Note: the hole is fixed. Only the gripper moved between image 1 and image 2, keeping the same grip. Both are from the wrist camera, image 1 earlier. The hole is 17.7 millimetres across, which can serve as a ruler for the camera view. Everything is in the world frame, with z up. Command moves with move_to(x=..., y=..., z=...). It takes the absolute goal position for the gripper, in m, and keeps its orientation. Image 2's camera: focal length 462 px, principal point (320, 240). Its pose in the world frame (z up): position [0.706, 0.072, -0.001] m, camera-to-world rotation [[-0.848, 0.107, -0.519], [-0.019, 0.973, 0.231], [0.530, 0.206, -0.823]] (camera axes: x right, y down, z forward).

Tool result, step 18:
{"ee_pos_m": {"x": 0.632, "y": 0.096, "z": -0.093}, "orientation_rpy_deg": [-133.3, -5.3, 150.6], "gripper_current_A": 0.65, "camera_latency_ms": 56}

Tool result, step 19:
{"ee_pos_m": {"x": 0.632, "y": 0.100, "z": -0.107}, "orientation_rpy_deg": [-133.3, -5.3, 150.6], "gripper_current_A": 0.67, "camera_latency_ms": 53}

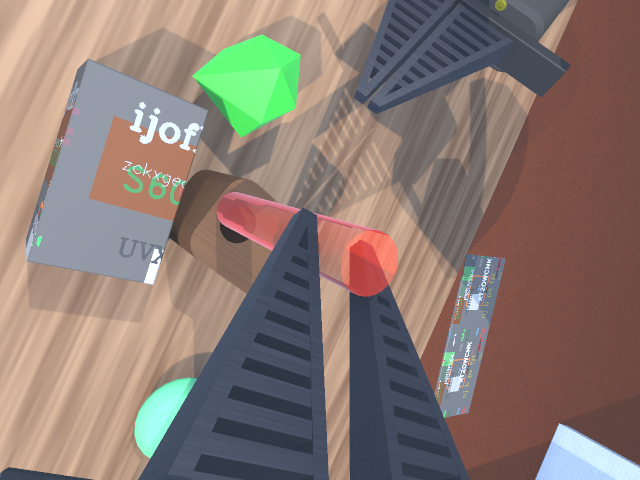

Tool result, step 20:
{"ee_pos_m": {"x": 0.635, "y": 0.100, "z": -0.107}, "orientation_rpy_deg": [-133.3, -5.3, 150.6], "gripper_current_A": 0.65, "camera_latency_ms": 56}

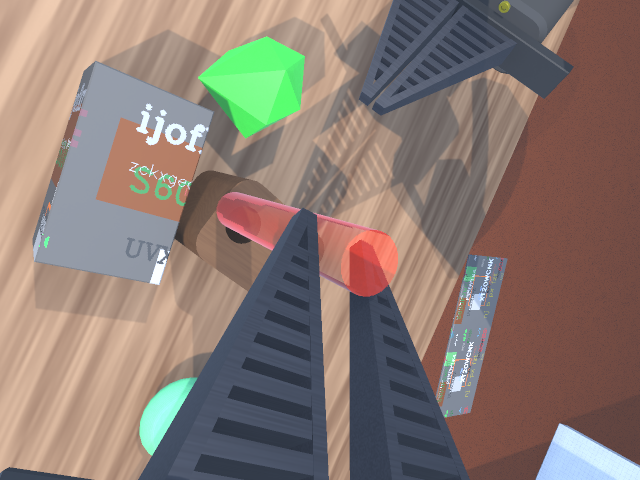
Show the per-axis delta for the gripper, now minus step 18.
{"x": 0.003, "y": 0.004, "z": -0.014}
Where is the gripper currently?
{"x": 0.635, "y": 0.100, "z": -0.107}
